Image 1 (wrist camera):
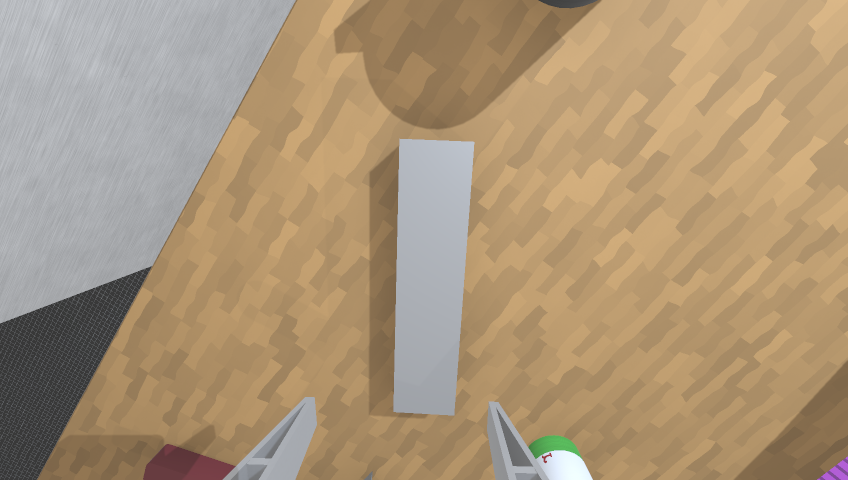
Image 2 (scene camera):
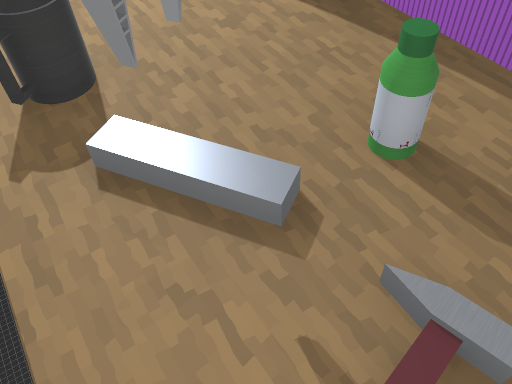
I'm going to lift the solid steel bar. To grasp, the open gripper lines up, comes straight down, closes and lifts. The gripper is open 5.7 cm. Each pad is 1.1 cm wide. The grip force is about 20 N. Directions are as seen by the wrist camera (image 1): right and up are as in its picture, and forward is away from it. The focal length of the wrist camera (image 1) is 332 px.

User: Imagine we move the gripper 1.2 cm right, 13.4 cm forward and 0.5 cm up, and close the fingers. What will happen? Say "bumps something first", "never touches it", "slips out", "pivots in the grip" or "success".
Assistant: pivots in the grip

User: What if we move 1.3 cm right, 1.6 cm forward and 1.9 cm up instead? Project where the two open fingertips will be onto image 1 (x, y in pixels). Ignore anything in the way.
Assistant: [363, 340] and [514, 343]

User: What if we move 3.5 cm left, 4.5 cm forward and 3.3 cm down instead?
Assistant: [272, 432] and [394, 435]
